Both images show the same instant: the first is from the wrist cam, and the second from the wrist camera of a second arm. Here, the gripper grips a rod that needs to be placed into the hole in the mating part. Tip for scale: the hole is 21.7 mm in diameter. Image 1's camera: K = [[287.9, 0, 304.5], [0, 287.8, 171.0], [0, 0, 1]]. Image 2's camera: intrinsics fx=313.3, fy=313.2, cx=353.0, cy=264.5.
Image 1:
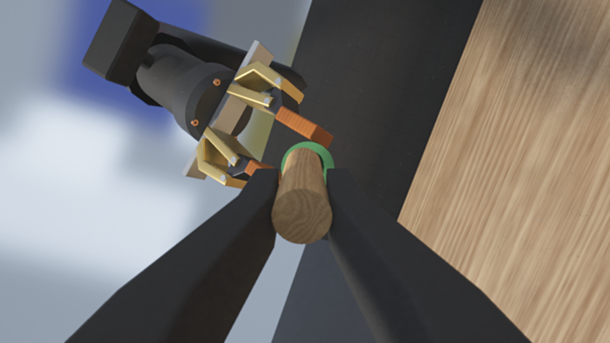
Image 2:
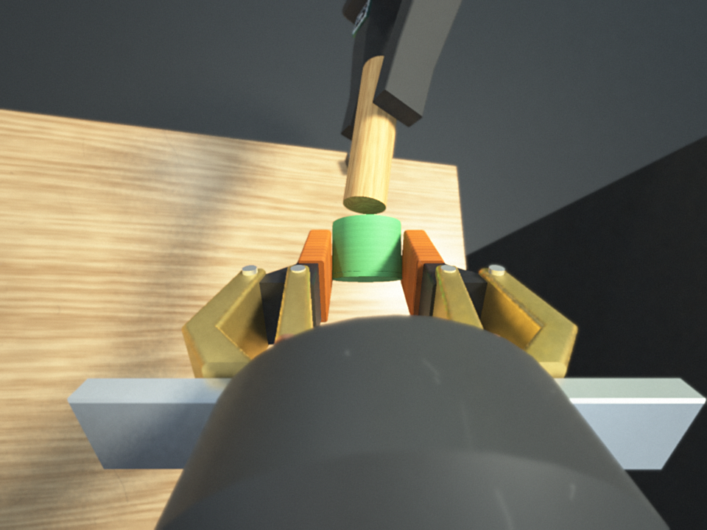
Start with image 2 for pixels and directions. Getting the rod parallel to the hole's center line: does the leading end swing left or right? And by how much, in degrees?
right, 7°
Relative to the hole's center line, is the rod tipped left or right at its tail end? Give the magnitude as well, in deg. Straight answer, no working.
right, 7°
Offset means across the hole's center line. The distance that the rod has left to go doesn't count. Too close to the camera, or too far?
Too close.
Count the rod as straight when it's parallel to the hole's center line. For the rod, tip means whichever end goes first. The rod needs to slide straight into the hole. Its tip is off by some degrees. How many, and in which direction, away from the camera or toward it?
5 degrees, toward the camera.
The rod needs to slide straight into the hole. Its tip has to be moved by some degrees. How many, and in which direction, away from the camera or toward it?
5 degrees, away from the camera.
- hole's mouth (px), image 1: x=307, y=168
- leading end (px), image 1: x=303, y=164
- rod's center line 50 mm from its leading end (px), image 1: x=302, y=194
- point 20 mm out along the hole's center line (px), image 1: x=307, y=171
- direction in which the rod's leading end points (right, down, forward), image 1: [0.00, -0.26, 0.96]
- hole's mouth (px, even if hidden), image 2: x=366, y=224
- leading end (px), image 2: x=364, y=205
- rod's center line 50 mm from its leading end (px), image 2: x=377, y=111
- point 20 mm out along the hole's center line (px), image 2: x=366, y=183
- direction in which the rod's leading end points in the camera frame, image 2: [-0.13, 0.97, -0.21]
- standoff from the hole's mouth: 7.7 mm
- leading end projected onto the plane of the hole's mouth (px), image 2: x=364, y=222
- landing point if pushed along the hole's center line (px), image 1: x=303, y=163
